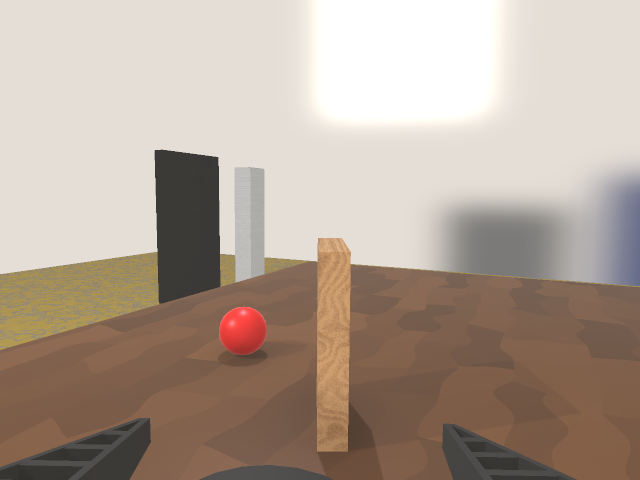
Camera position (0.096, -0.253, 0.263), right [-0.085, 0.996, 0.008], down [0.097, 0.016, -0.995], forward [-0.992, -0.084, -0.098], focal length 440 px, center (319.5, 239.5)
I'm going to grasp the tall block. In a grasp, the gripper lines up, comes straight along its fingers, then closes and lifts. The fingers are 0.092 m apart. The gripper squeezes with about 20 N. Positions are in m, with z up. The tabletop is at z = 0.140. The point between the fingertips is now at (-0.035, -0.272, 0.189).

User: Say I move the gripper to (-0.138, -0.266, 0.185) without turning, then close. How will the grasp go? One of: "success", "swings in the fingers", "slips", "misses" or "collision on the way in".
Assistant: success

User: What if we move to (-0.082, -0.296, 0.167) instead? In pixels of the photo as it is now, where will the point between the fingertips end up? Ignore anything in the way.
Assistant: (254, 419)

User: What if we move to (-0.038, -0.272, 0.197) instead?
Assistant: (296, 403)
